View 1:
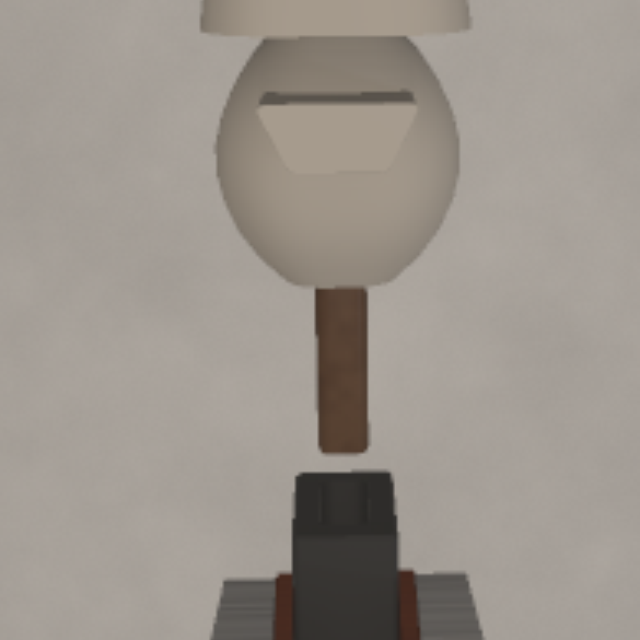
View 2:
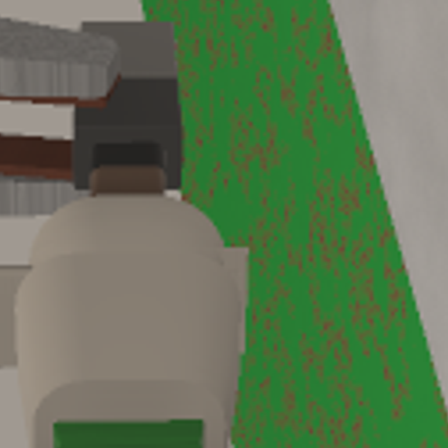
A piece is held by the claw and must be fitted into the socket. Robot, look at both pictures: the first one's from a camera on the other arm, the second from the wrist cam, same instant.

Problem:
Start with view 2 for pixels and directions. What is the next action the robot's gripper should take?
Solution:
It's lined up and straight, so slide it straight in.
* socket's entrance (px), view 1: (344,502)
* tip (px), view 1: (343,435)
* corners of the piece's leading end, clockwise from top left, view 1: (320,417), (365,416), (367,454), (319,455)
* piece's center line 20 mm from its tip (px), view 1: (340,275)
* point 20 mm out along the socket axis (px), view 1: (341,346)
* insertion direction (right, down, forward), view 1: [0.00, 0.97, 0.25]
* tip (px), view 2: (127,182)
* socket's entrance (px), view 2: (127,159)
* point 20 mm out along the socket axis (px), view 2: (128,214)
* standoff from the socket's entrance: 9 mm
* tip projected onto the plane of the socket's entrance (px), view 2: (127,159)
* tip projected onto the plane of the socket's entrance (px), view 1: (344,502)
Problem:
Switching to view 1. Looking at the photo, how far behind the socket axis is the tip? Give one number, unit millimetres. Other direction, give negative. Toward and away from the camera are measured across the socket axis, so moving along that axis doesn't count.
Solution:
0
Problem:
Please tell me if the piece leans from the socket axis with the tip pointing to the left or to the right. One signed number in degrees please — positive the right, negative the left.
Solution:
0.0
